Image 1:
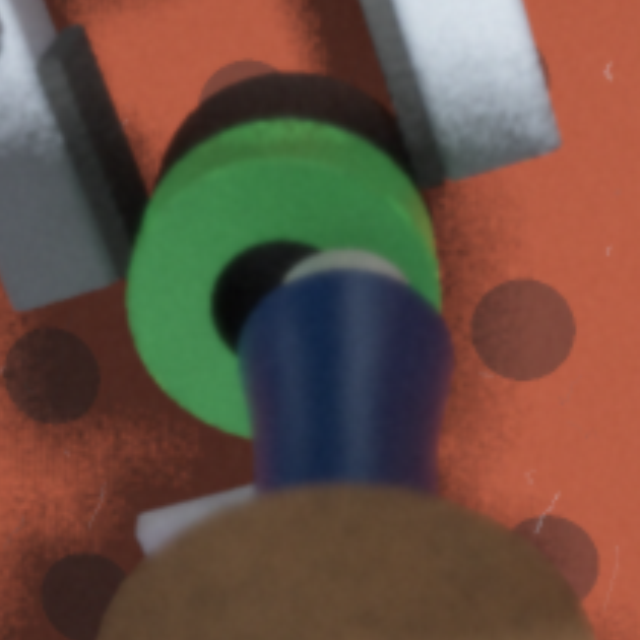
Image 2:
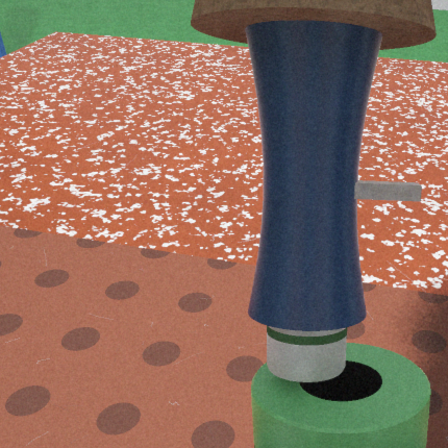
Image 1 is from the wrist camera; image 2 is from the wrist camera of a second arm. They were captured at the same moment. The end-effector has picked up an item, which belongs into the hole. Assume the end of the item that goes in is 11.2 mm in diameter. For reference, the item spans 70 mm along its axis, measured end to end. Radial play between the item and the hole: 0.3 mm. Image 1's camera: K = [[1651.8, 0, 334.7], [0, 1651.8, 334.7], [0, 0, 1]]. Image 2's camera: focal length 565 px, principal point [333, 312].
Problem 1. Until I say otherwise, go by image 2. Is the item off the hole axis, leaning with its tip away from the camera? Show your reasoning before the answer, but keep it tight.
Tip at [306, 366]
30 mm back along its center line: [311, 148]
If it were straight, that would be at [303, 149]
The difference has a component of 2.5 px away from the camera
At about 0.95 px/mm, that's 2.5 / 0.95 = 2.6 mm
Its back end leans asin(2.6 / 30) = 5° that way, so its tip points towards the camera
So: No
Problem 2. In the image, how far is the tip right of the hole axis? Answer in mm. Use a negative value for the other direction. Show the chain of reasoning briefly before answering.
Tip at [306, 366], hole at [340, 379]
Gap along the axis ≈ 1.5 mm
Pushed straight in, it lands at [306, 375]
Its miss has a component of 34.6 px left
Scale that way ≈ 6.98 px/mm
Offset = 34.6 / 6.98 = 5.0 mm
So: -5.0
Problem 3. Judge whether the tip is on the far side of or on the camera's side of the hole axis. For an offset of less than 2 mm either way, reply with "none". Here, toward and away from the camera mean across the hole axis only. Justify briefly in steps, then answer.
Image 2: tip at [306, 366], hole at [340, 379]
Image 1: tip at [345, 308], hole at [283, 307]
Let g be the gap along the axis, d the offset away from image 2's camera, and s the offset to the right in image 2
s ≈ -5.0 mm
In image 2 it looks 1.7 mm out along the axis: 0.87 g + 0.49 d + 0.02 s = 1.7
In image 1 it looks -0.4 mm out along the axis: 0.42 g + 0.82 d + 0.38 s = -0.4
Solving: g = 1.5 mm, d = 1.1 mm
So: none
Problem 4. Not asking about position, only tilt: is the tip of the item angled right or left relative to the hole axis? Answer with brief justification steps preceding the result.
Tip at [306, 366]
30 mm back along its center line: [311, 148]
If it were straight, that would be at [303, 149]
The difference has a component of 7.1 px right
At about 8.01 px/mm, that's 7.1 / 8.01 = 0.9 mm
Its back end leans asin(0.9 / 30) = 2° that way, so its tip points left
So: Left
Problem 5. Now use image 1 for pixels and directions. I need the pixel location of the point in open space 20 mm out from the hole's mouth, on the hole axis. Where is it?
[273, 428]
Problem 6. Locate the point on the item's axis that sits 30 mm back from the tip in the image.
[345, 543]
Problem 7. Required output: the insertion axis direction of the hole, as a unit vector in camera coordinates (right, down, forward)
[0.01, -0.44, 0.90]
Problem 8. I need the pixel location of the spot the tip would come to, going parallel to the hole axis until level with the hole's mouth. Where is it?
[345, 300]
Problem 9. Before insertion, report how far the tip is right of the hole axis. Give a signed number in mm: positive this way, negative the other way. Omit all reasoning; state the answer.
5.0
